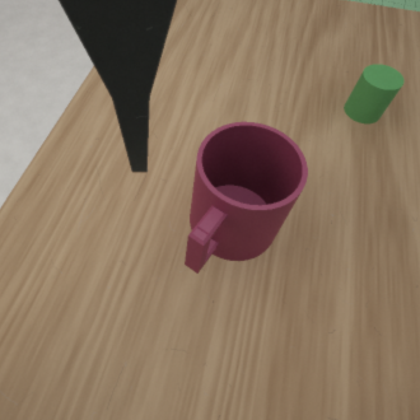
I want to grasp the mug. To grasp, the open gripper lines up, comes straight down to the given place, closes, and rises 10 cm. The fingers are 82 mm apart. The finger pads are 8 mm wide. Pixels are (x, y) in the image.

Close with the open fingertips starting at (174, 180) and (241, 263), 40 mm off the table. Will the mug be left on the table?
No.
